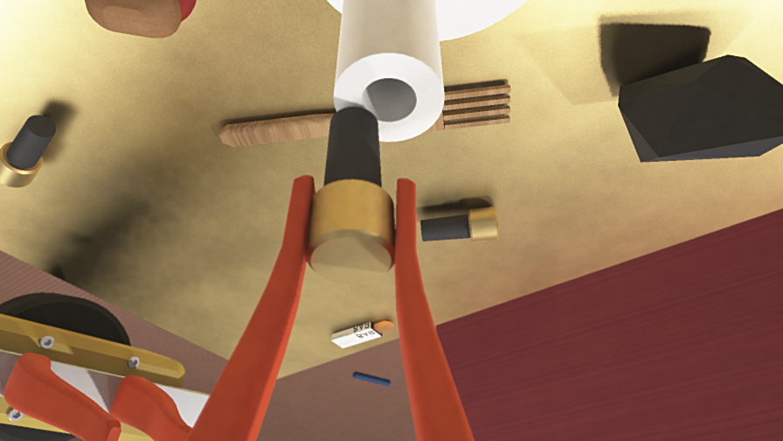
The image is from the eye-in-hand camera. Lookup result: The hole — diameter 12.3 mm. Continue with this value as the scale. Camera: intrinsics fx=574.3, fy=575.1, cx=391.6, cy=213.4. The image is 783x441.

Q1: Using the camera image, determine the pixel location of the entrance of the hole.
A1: (388, 100)
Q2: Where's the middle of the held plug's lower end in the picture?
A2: (354, 125)
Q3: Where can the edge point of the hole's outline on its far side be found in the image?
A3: (387, 121)
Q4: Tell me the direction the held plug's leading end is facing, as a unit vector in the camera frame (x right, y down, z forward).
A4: [-0.03, -0.76, 0.65]
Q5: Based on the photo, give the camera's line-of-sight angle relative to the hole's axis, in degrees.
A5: 39 degrees
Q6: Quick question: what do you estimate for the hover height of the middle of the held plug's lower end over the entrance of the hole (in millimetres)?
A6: 1.2 mm
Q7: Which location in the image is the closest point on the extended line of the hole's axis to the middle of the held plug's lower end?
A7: (388, 104)
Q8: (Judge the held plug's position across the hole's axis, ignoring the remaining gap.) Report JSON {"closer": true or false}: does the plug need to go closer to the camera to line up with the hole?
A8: {"closer": true}
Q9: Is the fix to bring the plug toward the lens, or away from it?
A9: Toward the lens, 6.6 mm.
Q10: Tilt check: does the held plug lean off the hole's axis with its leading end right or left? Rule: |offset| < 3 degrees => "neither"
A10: neither
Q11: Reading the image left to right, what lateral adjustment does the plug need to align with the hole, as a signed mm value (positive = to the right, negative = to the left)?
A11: +7.6 mm
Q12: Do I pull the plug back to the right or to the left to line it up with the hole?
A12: right
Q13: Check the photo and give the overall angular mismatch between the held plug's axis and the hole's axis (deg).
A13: 2 degrees
